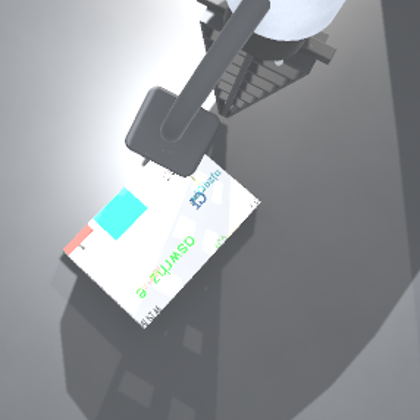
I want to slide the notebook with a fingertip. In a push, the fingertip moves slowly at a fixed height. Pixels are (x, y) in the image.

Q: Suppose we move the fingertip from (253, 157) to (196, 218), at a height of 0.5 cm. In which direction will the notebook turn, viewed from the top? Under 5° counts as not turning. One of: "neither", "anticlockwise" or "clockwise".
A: clockwise
